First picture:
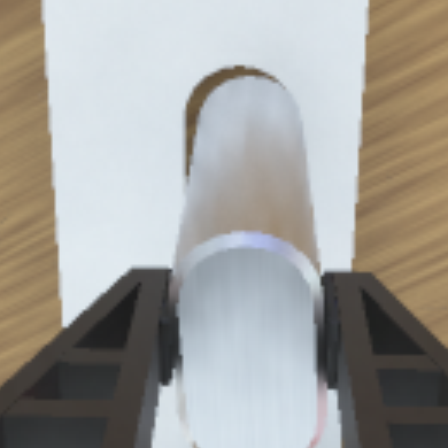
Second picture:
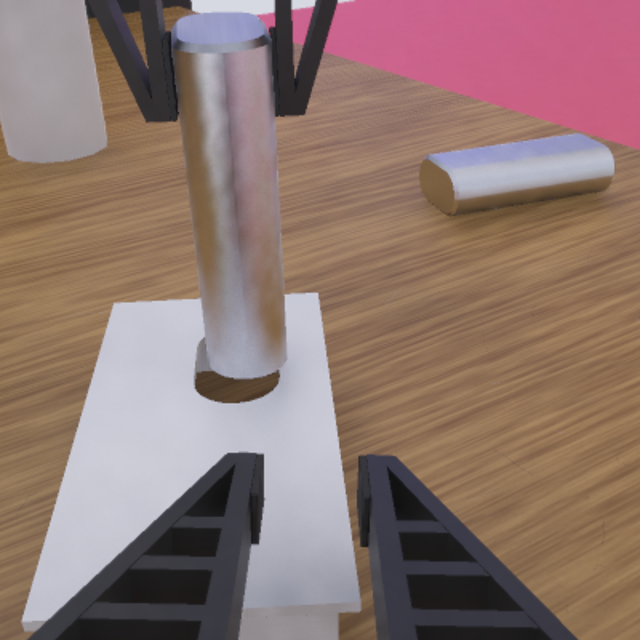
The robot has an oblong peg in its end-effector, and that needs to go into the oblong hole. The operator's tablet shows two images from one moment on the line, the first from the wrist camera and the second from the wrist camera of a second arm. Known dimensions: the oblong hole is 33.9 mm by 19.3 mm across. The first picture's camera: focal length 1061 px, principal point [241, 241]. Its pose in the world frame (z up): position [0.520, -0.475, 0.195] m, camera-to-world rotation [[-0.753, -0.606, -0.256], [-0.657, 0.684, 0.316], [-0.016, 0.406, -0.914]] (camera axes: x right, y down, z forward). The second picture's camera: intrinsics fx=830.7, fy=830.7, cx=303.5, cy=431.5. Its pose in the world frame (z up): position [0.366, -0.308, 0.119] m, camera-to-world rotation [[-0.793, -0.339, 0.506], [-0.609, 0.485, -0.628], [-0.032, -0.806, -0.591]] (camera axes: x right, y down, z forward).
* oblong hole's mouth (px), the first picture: [239, 160]
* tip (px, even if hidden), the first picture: [252, 165]
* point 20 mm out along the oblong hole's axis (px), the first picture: [237, 203]
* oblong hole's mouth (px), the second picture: [237, 362]
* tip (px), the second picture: [246, 345]
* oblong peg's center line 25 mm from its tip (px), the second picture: [237, 242]
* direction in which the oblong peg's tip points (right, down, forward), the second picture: [0.03, 0.81, 0.59]
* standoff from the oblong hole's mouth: 3.9 mm
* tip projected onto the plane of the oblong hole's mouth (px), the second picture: [247, 360]
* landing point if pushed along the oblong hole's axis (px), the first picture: [252, 158]

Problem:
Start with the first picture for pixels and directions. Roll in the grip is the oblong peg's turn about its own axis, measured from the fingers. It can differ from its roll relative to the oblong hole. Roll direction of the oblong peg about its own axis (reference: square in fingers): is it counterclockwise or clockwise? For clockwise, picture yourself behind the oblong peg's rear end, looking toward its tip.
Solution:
counterclockwise

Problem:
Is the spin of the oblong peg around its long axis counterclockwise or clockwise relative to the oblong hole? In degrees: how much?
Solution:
4 degrees counterclockwise

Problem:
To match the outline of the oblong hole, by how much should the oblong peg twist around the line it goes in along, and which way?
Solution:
Clockwise, 4°.

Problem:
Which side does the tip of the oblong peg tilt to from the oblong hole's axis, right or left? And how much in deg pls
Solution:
0 degrees

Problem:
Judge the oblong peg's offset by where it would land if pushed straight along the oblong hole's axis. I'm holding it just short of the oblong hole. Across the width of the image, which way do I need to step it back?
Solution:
To the left.
